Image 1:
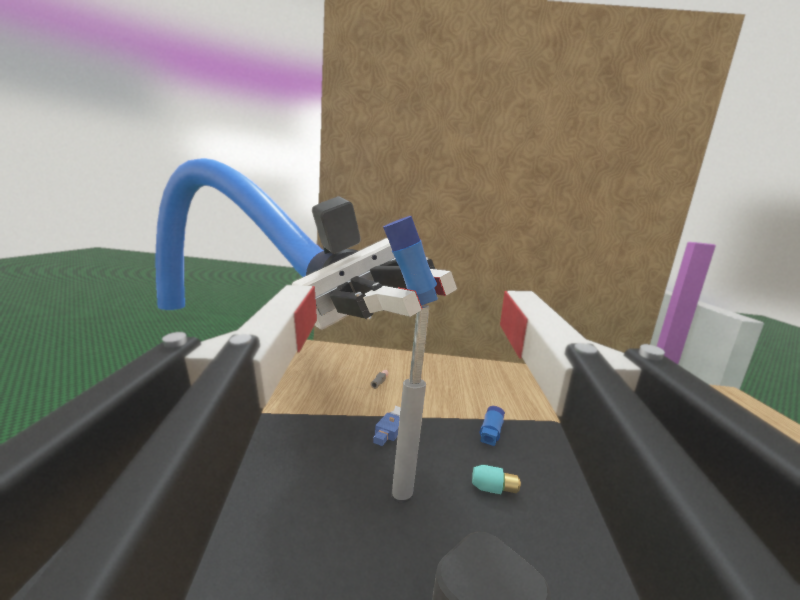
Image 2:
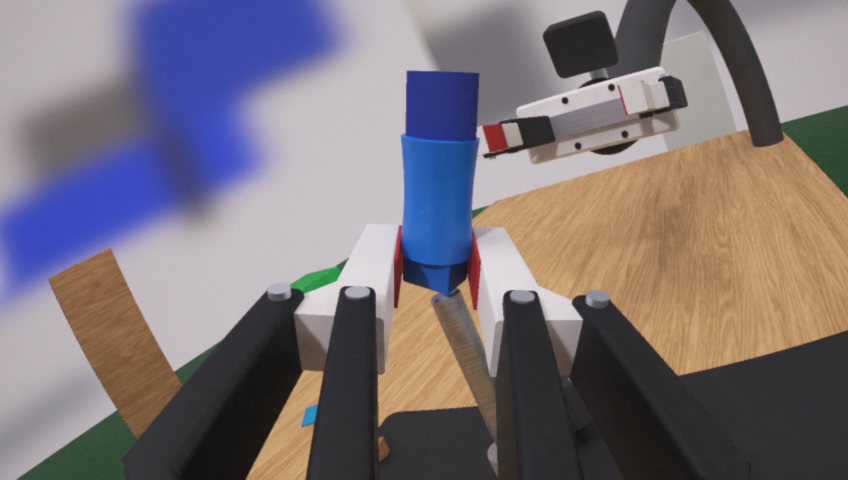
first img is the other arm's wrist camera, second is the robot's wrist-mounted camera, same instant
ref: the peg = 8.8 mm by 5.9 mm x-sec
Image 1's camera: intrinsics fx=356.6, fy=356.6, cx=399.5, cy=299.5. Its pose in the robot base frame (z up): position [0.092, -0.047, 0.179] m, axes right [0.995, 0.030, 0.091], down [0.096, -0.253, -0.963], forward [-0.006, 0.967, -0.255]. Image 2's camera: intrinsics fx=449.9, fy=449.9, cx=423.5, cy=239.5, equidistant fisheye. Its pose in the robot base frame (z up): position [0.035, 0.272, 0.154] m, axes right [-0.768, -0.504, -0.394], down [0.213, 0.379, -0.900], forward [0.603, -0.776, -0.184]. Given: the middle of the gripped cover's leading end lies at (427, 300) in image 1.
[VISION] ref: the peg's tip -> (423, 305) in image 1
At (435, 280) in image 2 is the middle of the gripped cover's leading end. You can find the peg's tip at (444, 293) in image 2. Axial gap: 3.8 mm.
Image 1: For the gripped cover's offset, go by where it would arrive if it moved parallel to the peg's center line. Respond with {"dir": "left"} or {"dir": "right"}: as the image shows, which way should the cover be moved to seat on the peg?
{"dir": "left"}
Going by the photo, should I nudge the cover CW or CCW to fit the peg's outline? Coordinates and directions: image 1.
Nudge it 31.4° CCW.
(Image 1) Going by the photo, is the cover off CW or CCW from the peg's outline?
It's off 31.4° CW.
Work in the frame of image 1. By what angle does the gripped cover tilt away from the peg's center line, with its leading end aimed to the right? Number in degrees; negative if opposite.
25.6
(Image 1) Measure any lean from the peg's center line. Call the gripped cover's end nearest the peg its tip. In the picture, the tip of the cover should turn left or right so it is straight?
left
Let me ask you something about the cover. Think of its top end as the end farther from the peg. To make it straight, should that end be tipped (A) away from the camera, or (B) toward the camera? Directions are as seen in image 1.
A
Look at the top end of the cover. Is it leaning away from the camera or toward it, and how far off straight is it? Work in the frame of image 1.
Toward the camera, 6.9 degrees
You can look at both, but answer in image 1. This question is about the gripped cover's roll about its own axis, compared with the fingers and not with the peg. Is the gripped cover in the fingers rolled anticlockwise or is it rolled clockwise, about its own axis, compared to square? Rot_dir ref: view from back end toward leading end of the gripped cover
Clockwise
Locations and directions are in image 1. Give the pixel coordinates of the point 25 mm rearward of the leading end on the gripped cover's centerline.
(414, 266)
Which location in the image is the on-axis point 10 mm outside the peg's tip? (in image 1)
(425, 290)
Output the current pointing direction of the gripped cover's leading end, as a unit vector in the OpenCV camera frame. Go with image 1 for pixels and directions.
[0.36, 0.88, 0.30]
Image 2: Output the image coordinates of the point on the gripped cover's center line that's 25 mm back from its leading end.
(438, 191)
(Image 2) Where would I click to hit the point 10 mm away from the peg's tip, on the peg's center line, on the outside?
(429, 260)
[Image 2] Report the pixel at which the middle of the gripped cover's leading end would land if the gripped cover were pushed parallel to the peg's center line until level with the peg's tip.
(440, 292)
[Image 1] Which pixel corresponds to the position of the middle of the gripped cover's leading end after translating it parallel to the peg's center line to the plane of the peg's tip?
(426, 306)
